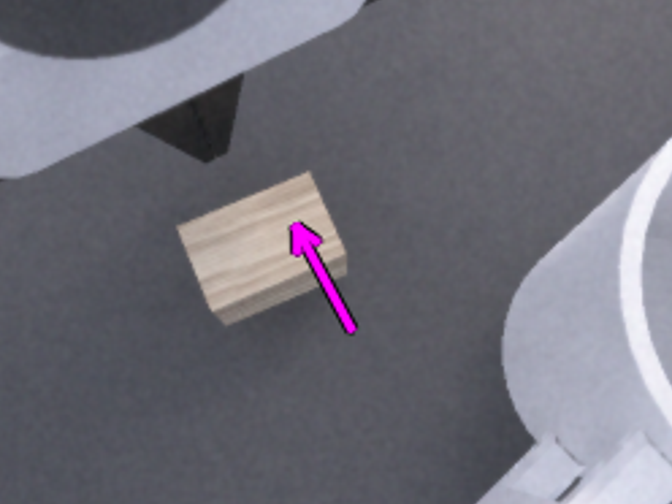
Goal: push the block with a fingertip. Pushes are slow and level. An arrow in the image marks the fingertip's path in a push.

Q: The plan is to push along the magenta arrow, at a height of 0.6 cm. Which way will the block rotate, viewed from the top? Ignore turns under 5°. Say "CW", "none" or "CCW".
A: CCW
